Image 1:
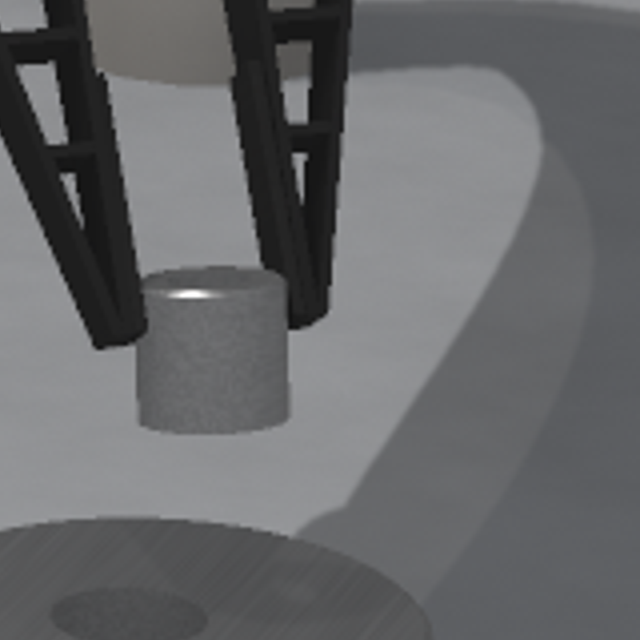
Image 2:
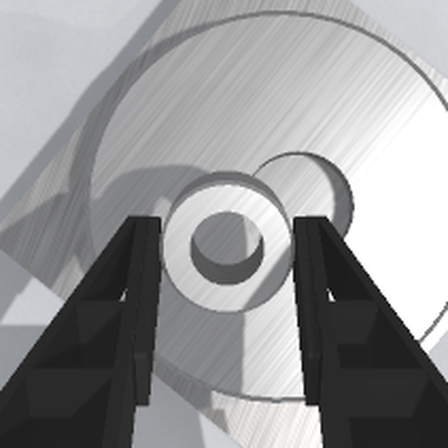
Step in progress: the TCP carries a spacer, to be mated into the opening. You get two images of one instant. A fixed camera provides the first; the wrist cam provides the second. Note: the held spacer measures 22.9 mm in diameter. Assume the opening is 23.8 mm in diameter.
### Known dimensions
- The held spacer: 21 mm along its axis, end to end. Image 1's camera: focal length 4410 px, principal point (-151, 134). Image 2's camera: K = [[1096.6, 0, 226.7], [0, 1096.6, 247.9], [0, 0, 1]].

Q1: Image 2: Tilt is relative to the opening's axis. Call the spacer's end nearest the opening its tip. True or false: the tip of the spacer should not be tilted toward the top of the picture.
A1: True
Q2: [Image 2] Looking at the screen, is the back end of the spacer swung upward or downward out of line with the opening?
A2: downward
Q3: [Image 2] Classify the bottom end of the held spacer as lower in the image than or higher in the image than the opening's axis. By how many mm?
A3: lower, 5.4 mm
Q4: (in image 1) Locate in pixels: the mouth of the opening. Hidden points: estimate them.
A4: (128, 616)
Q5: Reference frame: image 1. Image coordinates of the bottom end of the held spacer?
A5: (213, 418)
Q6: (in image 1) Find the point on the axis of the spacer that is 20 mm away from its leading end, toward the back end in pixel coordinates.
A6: (209, 287)
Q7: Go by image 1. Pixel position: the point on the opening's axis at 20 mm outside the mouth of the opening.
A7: (132, 490)
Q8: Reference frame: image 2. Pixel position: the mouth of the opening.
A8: (298, 207)
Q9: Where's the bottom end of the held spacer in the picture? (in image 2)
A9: (227, 231)
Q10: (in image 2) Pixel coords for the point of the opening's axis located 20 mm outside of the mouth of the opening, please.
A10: (303, 204)
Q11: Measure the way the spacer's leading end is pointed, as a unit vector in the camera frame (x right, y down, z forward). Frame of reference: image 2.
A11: [0.00, -0.15, 0.99]
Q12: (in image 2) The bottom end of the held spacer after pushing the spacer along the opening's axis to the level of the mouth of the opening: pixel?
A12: (229, 232)
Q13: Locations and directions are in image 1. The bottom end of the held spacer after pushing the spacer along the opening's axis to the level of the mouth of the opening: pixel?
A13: (207, 594)
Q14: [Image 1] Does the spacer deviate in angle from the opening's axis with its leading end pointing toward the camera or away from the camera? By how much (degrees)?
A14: toward, 7.4°
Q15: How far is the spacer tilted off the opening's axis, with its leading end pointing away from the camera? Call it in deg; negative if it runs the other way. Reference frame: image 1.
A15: -7.4
